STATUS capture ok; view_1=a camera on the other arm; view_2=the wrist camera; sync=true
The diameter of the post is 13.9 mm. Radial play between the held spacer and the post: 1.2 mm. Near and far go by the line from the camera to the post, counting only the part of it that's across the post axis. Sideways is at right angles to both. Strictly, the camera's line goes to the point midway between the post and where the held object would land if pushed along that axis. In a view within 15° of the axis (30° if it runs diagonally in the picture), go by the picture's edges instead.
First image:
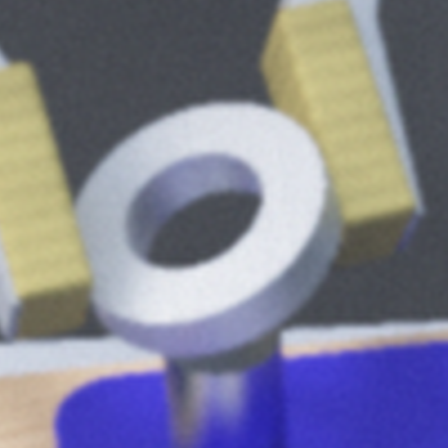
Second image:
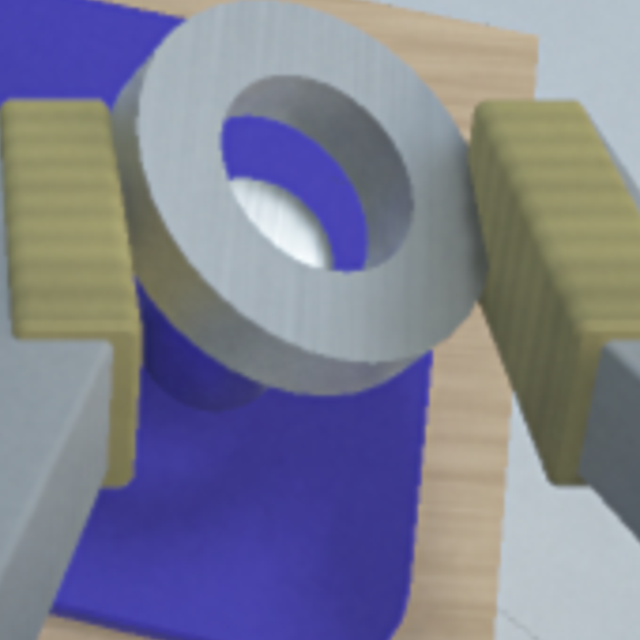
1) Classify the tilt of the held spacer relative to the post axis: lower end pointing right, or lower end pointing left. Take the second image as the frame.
left
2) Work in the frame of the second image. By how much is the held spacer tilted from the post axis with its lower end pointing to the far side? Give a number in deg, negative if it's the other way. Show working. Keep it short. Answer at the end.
Lower end at [275, 209]
10 mm back along its center line: [340, 150]
If it were straight, that would be at [298, 165]
The difference has a component of 36.6 px to the far side
At about 12.47 px/mm, that's 36.6 / 12.47 = 2.9 mm
Its back end leans asin(2.9 / 10) = 17° that way, so its lower end points to the near side
So: -17
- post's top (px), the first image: [221, 337]
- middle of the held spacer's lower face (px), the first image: [214, 247]
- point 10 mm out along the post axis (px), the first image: [215, 266]
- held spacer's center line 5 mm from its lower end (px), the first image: [199, 220]
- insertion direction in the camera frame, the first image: [0.07, 0.78, 0.62]
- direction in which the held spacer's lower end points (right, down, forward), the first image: [0.35, 0.56, 0.75]
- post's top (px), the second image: [250, 258]
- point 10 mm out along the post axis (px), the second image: [270, 220]
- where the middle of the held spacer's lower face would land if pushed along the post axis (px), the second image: [249, 258]
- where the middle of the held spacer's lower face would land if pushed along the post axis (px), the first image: [221, 337]
